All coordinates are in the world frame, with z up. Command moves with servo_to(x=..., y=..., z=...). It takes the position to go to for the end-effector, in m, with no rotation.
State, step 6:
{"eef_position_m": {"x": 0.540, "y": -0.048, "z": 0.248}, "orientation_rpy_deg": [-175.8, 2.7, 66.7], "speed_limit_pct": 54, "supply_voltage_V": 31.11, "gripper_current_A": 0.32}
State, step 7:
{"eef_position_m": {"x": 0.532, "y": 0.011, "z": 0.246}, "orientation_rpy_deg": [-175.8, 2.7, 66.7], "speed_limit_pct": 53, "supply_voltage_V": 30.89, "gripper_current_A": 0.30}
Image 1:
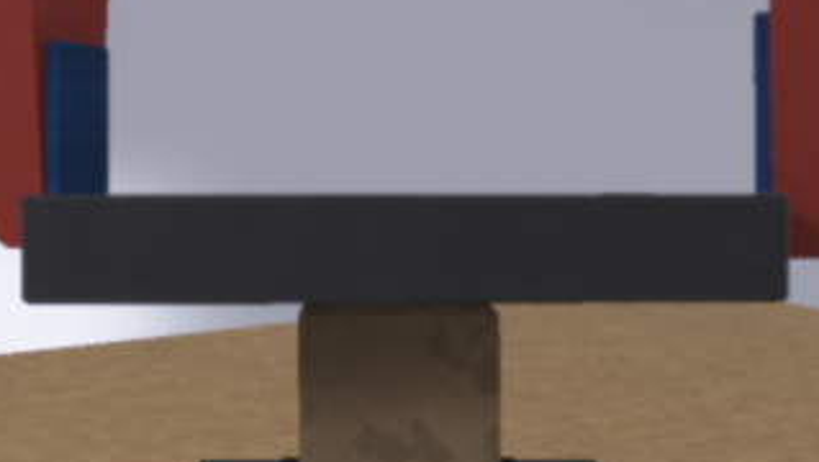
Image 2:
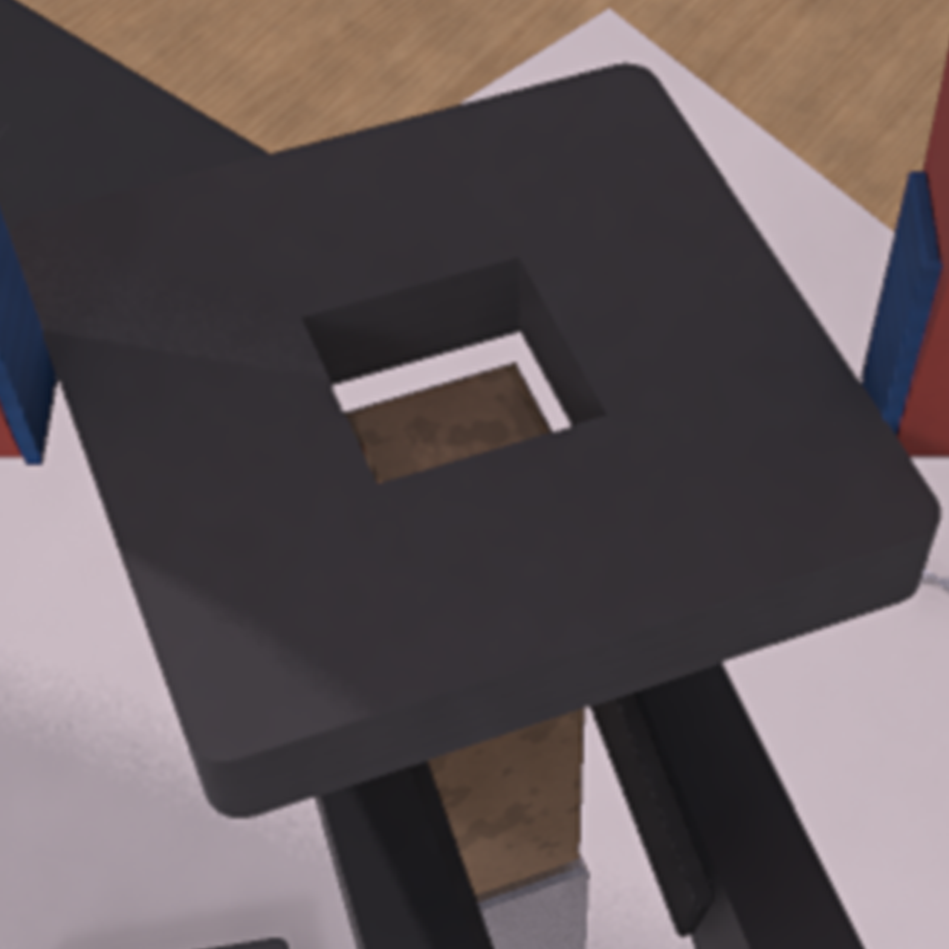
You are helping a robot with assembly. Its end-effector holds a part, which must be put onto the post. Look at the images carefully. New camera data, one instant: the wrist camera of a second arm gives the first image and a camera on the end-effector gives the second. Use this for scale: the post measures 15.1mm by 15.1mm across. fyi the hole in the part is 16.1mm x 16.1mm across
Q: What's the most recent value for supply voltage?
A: 30.89 V
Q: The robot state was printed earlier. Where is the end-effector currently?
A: {"x": 0.532, "y": 0.011, "z": 0.246}
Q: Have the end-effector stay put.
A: servo_to(x=0.532, y=0.011, z=0.246)
